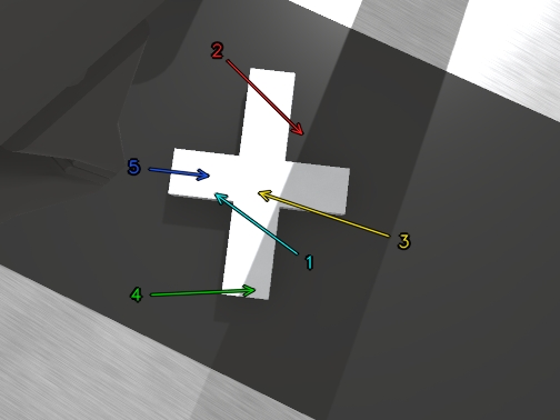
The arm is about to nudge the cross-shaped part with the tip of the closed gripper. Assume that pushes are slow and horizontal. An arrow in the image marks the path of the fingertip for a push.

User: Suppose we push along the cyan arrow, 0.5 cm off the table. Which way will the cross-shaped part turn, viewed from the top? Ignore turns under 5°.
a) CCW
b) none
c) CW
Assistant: c
